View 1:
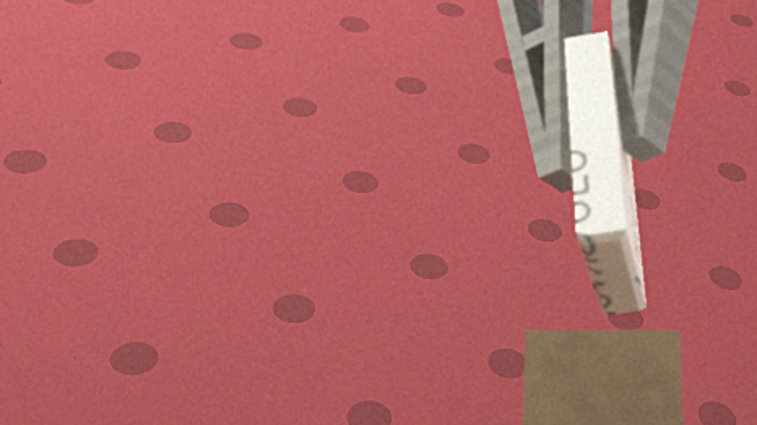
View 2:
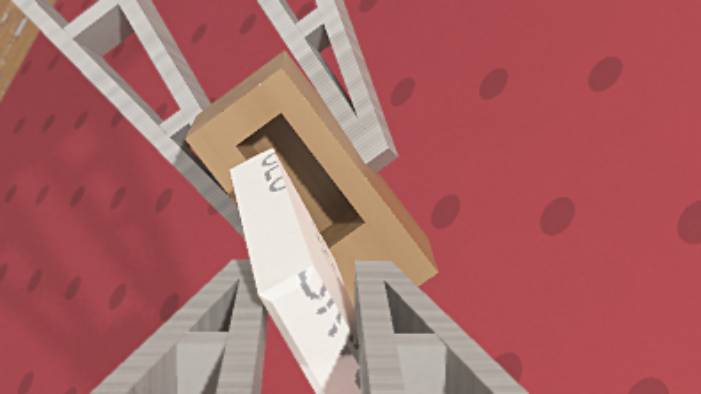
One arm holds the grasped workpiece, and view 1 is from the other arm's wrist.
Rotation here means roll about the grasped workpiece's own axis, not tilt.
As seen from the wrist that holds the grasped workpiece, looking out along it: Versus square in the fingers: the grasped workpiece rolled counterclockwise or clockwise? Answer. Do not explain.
Counterclockwise
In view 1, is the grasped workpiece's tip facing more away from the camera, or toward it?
Toward
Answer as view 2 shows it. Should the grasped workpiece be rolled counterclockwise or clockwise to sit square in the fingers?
Clockwise
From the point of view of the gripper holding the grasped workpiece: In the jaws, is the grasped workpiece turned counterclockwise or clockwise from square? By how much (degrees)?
27° counterclockwise
